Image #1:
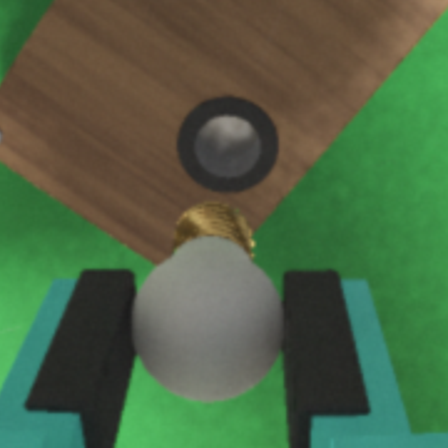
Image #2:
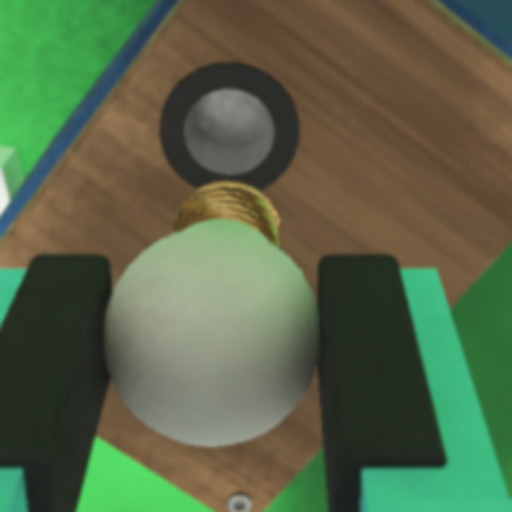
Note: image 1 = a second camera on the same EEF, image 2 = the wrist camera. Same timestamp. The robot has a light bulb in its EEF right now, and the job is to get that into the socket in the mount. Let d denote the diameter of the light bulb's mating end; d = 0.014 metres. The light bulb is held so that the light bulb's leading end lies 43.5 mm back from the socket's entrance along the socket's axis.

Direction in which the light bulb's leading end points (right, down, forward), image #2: [0.01, -0.32, 0.95]
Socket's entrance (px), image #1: [227, 147]
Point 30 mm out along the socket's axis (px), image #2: [221, 195]
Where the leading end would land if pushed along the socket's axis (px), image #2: [237, 129]
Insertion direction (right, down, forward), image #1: [0.00, -0.41, 0.91]
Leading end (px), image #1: [213, 234]

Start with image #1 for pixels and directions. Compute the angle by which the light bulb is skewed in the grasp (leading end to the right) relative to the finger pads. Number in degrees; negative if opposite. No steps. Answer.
-1
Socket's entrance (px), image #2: [229, 132]
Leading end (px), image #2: [227, 229]
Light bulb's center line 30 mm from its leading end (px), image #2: [212, 341]

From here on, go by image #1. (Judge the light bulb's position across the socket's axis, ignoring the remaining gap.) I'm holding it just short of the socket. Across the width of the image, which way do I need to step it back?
To the right.

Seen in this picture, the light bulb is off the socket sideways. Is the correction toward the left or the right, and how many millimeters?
Toward the right, 1.4 mm
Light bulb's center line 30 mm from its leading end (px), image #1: [207, 330]
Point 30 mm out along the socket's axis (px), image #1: [223, 200]
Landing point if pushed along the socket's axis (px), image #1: [221, 149]
